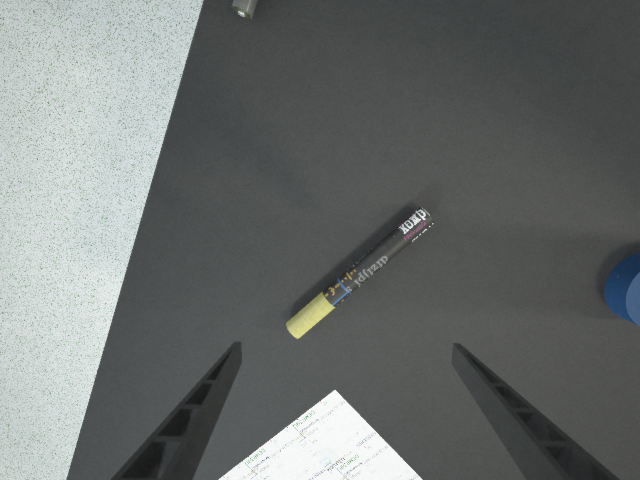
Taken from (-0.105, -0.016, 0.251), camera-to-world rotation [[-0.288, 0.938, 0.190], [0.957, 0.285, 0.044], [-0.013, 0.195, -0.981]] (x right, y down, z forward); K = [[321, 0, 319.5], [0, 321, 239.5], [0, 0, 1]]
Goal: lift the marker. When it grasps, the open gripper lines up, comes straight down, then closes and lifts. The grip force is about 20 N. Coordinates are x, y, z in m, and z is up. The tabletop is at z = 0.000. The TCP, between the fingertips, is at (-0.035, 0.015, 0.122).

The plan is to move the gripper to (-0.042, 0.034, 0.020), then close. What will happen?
The fingers miss it, and close on air.

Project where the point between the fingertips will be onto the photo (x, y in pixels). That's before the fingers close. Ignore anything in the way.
(363, 277)
